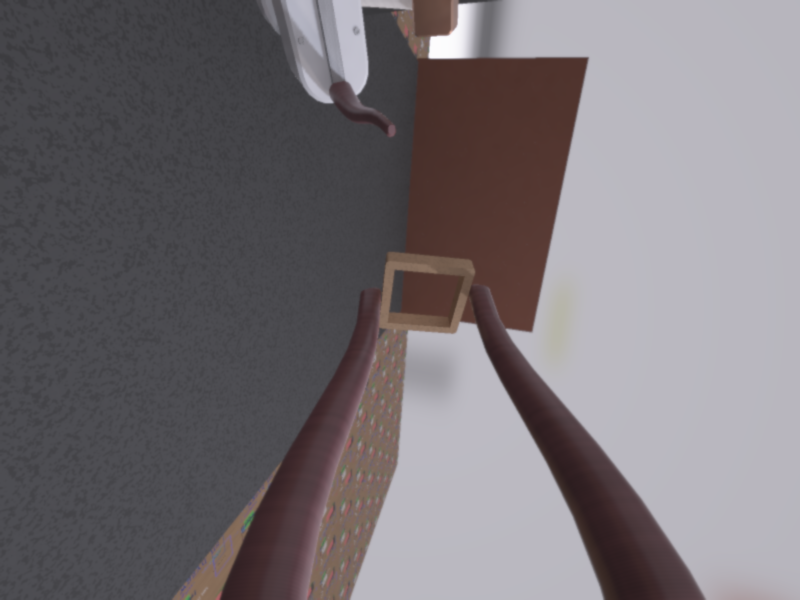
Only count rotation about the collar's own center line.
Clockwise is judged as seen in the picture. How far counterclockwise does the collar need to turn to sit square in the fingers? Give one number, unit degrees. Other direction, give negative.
9
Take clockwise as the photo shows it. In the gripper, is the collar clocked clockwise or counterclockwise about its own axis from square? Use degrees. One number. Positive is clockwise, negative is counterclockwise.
9
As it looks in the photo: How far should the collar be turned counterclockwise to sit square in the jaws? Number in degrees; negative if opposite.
9
